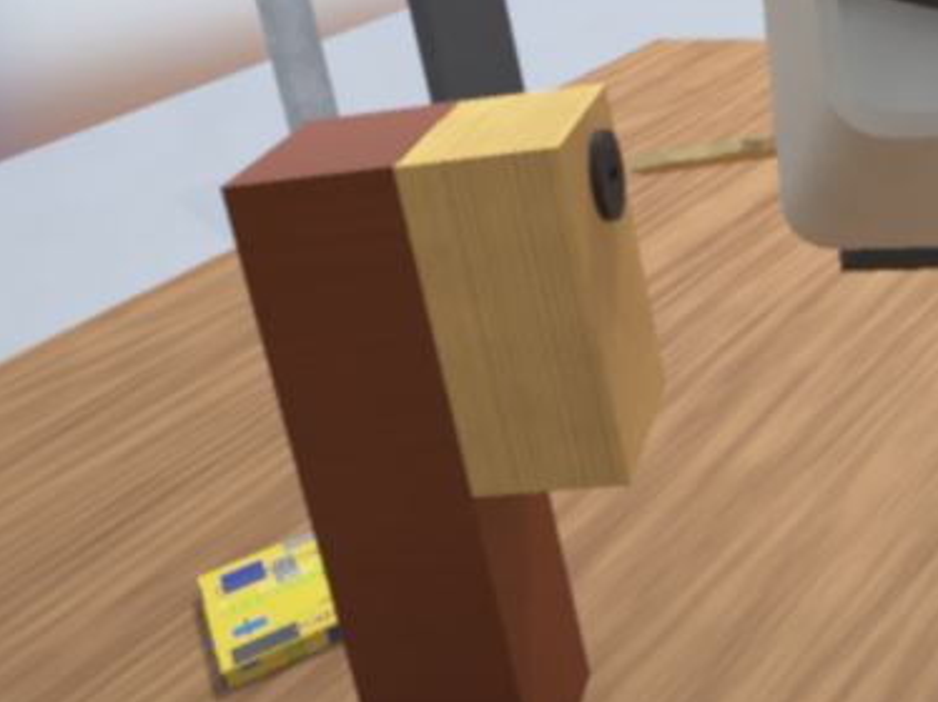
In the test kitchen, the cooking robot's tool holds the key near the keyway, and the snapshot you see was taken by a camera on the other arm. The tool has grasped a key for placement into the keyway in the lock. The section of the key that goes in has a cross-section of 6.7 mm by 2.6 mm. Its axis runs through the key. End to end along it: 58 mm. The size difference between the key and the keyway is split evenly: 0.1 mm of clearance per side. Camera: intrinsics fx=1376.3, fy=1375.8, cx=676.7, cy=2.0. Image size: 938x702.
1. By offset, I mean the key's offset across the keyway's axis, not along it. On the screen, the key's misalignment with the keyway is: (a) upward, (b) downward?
(a) upward
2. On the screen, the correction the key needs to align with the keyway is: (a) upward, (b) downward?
(b) downward
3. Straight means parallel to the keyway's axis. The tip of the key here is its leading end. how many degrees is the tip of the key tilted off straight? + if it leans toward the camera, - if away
+6°
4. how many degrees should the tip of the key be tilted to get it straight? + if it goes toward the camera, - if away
-6°
